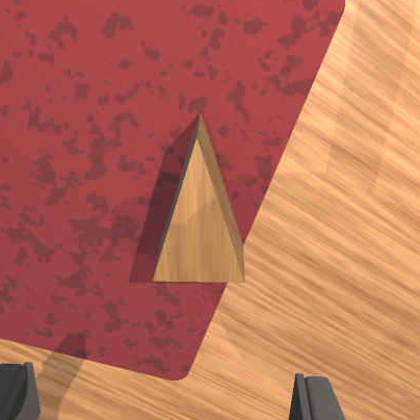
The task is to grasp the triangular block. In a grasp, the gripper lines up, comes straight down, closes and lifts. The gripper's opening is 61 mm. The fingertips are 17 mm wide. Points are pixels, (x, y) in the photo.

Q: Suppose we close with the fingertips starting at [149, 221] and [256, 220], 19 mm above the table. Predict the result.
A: It's held firmly, and lifts cleanly.
